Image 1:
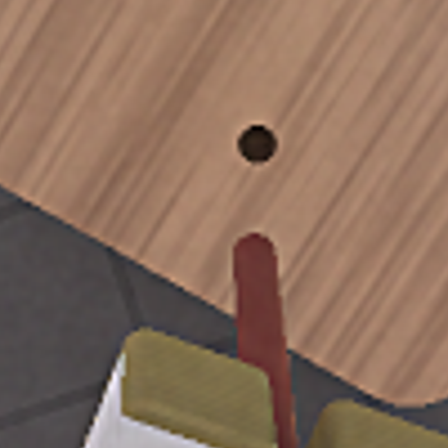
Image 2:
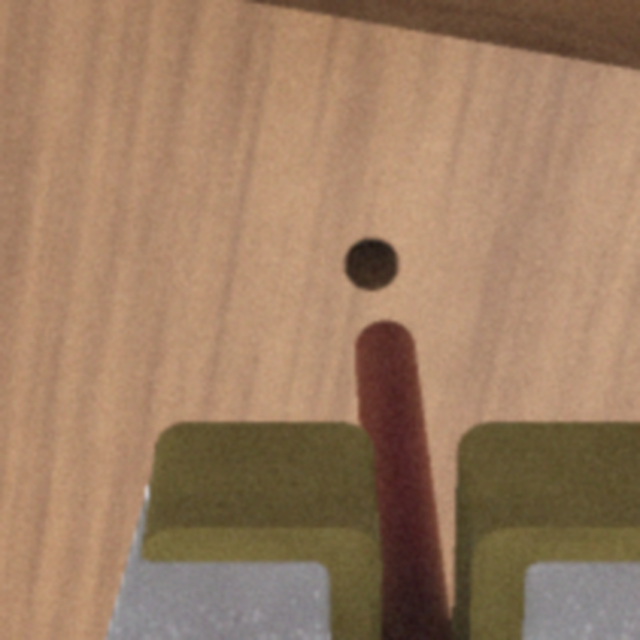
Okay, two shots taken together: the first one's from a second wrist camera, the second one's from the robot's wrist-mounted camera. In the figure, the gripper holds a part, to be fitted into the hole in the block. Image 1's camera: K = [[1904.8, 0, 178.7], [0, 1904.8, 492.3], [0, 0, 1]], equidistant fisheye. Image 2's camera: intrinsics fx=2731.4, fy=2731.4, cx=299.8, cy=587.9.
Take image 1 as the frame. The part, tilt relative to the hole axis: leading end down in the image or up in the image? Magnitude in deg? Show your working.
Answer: Leading end at (254, 253)
30 mm back along its center line: (263, 370)
If it were straight, that would be at (268, 361)
The difference has a component of 8.6 px down in the image
At about 11.32 px/mm, that's 8.6 / 11.32 = 0.8 mm
Its rear end leans asin(0.8 / 30) = 2° that way, so its leading end points up in the image
Answer: Up, 2°
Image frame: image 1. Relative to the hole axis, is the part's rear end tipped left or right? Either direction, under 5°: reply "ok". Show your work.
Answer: Leading end at (254, 253)
30 mm back along its center line: (263, 370)
If it were straight, that would be at (268, 361)
The difference has a component of 4.0 px left
At about 12.09 px/mm, that's 4.0 / 12.09 = 0.3 mm
Its rear end leans asin(0.3 / 30) = 1° that way, so its leading end points right
Answer: ok
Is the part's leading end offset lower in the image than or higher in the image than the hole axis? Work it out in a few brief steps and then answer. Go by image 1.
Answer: Leading end at (254, 253), hole at (257, 144)
Gap along the axis ≈ 30.6 mm
Pushed straight in, it lands at (244, 173)
Its miss has a component of 29.0 px down in the image
Scale that way ≈ 8.59 px/mm
Offset = 29.0 / 8.59 = 3.4 mm
Answer: Lower
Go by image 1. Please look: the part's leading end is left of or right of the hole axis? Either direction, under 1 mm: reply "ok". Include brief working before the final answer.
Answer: Leading end at (254, 253), hole at (257, 144)
Gap along the axis ≈ 30.6 mm
Pushed straight in, it lands at (244, 173)
Its miss has a component of 12.9 px left
Scale that way ≈ 8.91 px/mm
Offset = 12.9 / 8.91 = 1.4 mm
Answer: Left
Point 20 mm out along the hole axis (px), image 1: (265, 191)
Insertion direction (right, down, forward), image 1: [0.00, -0.41, 0.91]
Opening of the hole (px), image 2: (371, 264)
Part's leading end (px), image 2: (385, 349)
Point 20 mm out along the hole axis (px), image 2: (378, 348)
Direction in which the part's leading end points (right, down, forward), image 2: [0.00, -0.39, 0.92]
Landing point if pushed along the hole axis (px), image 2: (374, 219)
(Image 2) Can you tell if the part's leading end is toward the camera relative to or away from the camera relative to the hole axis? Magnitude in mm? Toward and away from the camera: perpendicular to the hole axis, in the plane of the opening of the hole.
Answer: Toward, 3.6 mm
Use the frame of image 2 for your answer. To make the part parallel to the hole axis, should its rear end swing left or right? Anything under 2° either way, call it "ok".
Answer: ok
